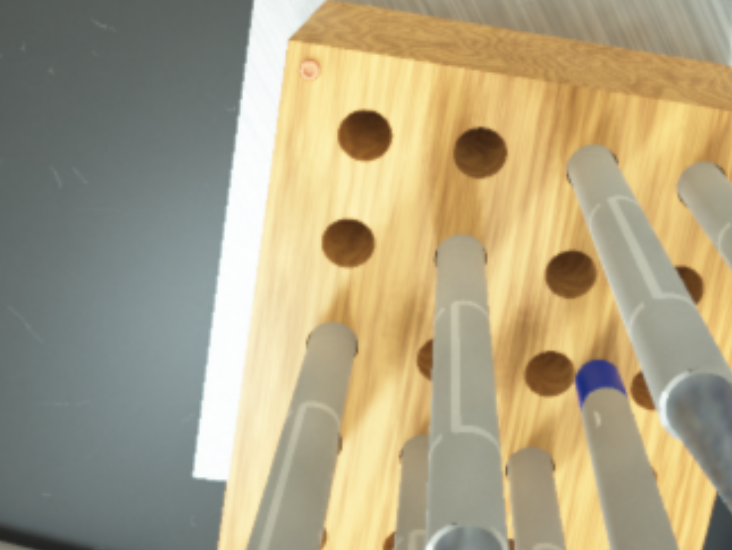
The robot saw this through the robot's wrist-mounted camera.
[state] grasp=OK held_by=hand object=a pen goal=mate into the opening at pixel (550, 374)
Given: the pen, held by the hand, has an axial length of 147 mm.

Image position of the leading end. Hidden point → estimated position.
(597,380)
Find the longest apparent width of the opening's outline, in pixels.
51 px
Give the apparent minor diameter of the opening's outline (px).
46 px
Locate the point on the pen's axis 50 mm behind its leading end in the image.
(635,517)
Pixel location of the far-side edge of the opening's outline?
(555,396)
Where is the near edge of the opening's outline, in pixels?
(544,351)
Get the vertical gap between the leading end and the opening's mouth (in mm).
0.9 mm
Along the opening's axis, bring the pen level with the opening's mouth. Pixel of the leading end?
(597,377)
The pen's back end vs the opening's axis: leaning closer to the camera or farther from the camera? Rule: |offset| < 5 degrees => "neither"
Closer
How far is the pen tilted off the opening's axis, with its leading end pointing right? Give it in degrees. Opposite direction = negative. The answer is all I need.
0.6
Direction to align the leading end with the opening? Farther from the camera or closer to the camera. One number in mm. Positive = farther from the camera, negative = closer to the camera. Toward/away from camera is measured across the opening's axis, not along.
-3.8
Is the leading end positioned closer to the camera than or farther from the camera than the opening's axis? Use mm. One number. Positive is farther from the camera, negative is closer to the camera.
3.8
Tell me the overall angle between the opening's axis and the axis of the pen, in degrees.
9.4 degrees
